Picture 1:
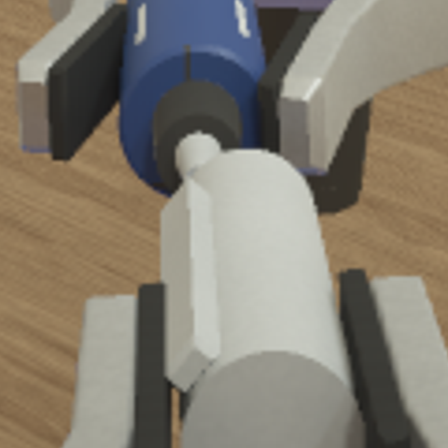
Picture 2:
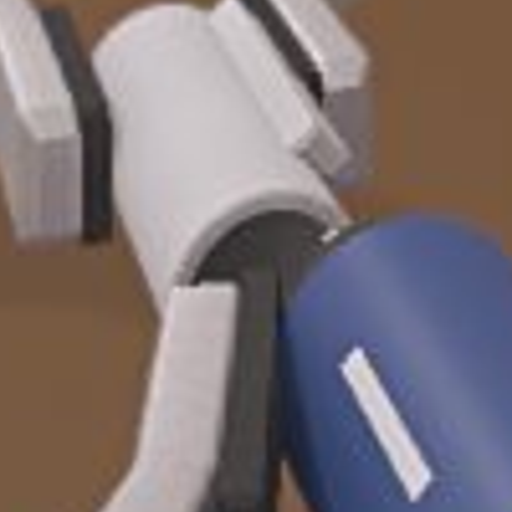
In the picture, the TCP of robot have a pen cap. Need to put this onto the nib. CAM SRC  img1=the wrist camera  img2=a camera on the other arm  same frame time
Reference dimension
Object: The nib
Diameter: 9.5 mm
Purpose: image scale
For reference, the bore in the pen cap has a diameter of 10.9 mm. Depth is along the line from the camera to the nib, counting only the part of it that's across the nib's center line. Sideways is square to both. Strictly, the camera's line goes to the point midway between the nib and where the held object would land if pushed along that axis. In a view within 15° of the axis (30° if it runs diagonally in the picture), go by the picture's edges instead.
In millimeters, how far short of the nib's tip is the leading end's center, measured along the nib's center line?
2 mm
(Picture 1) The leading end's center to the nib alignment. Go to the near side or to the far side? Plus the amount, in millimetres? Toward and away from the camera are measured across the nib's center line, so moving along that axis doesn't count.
Near side, 3 mm
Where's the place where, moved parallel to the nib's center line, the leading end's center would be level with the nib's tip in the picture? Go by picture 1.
(244, 207)
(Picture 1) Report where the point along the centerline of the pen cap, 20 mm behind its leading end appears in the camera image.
(260, 336)
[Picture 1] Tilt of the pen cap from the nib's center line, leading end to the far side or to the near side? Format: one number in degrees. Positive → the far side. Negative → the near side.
0
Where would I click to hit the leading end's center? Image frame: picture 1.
(246, 217)
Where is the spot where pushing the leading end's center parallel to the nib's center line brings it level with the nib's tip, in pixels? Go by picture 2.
(276, 309)
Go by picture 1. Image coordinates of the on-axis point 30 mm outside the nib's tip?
(209, 362)
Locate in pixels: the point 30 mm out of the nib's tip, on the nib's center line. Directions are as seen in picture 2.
(229, 69)
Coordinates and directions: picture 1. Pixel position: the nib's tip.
(199, 180)
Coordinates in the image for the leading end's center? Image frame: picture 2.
(268, 294)
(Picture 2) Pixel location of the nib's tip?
(338, 251)
